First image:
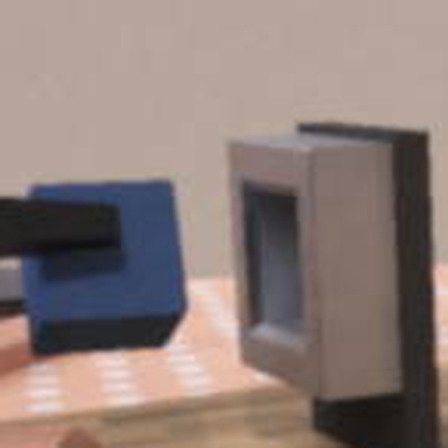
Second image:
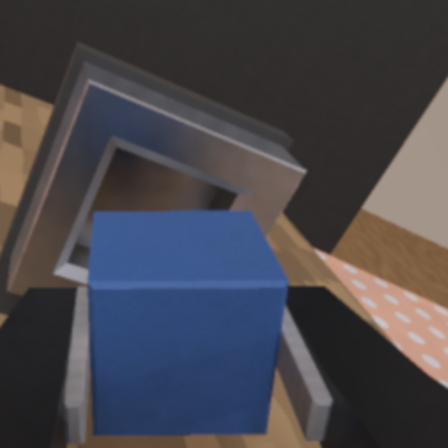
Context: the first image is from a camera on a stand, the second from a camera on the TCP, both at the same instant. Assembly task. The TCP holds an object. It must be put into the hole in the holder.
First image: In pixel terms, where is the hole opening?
(272, 263)

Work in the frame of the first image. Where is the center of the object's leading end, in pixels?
(170, 266)

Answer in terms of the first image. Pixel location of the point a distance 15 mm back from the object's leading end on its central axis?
(83, 270)

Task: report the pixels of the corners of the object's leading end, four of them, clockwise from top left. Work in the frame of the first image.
(173, 184), (189, 309), (168, 344), (153, 225)

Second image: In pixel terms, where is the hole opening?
(152, 233)

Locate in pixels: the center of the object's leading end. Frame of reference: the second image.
(169, 278)

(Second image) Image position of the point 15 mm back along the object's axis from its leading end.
(177, 328)

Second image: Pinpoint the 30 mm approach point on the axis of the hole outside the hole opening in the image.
(181, 326)

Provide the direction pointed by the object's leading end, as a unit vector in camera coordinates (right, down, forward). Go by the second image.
[-0.01, -0.47, 0.88]

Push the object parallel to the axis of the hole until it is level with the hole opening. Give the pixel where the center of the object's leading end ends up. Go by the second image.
(153, 228)

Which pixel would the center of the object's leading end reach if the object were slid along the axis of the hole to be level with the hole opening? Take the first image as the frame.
(271, 257)

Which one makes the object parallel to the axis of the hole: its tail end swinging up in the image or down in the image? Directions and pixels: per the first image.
down

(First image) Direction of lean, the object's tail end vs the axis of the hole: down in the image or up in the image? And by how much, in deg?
2° up

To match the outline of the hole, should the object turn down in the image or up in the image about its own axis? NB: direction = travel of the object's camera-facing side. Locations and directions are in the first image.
down

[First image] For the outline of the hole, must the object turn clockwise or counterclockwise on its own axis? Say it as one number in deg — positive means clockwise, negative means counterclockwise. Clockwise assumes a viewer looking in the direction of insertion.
23

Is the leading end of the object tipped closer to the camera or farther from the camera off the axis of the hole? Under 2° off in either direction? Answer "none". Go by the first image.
closer

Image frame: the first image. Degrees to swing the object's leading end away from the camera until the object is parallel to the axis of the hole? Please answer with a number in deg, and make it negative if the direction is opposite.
6

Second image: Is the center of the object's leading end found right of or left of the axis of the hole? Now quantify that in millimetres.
0 mm
